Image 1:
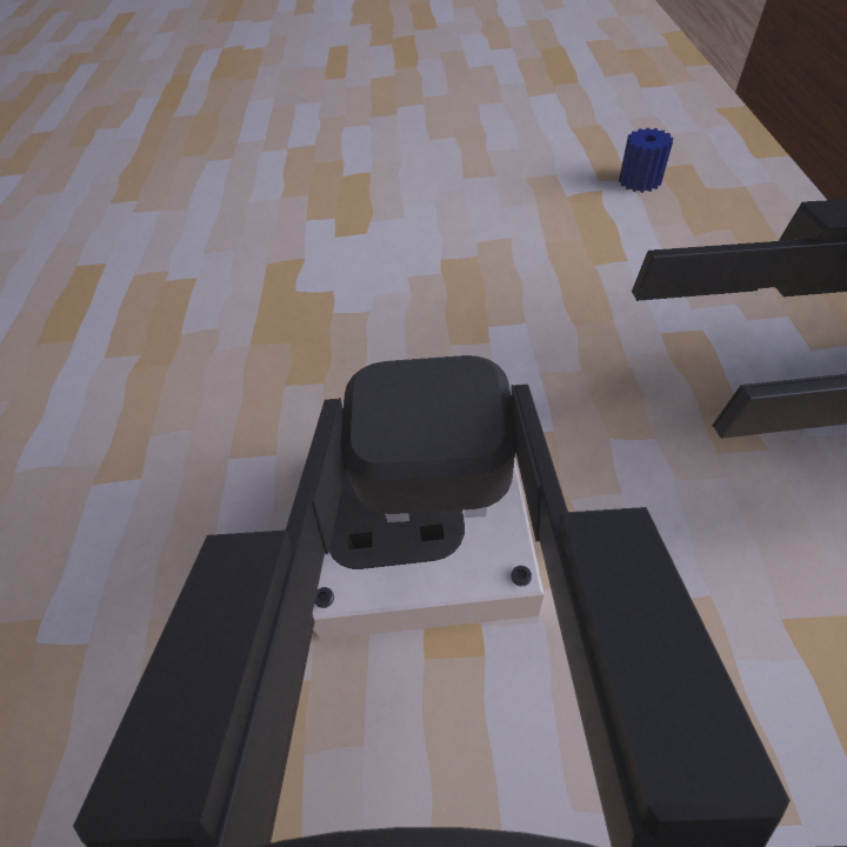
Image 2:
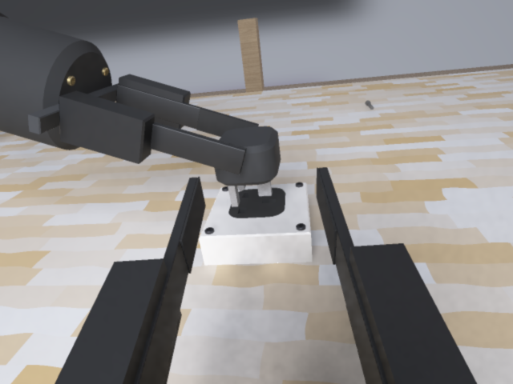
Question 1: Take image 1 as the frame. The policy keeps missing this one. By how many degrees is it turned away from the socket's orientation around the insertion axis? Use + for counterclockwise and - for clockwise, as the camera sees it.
-3°
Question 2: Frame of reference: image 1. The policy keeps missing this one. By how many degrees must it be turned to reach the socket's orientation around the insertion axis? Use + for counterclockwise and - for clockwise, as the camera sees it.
3°
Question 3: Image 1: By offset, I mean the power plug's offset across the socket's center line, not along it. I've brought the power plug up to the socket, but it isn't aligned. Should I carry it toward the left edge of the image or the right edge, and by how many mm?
The left edge, 13.9 mm
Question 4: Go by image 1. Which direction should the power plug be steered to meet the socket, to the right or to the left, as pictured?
It should be steered to the left.
